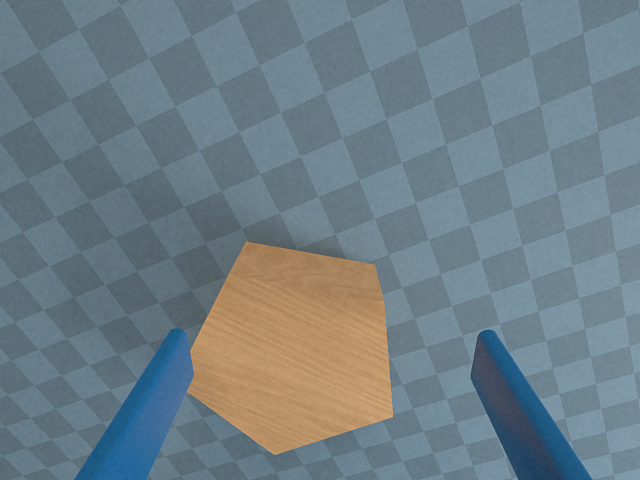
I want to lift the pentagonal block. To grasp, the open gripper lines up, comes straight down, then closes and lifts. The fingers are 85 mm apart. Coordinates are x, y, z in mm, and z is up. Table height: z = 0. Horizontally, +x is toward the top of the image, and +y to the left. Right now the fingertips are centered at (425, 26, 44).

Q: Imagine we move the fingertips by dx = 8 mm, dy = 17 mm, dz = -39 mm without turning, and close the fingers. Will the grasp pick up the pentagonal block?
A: Yes
